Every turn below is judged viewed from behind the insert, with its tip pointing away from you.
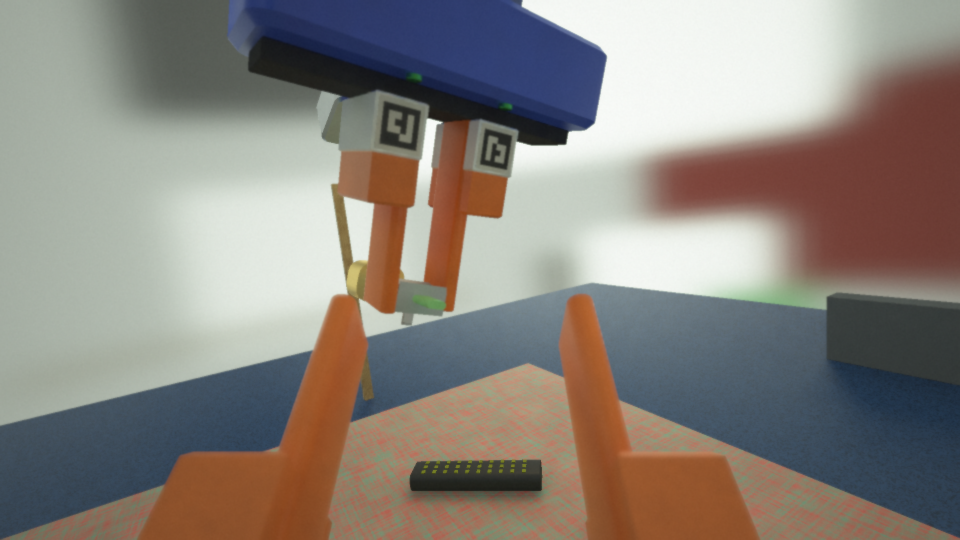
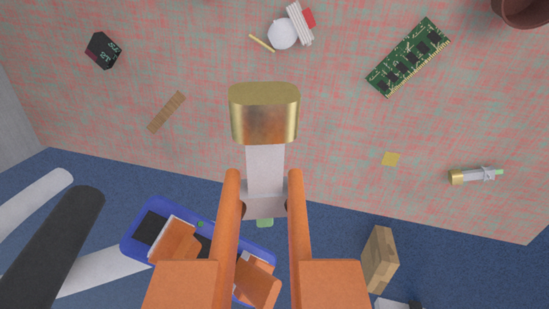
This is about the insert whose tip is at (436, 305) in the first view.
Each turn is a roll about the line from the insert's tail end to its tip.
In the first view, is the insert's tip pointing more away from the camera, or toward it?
Toward
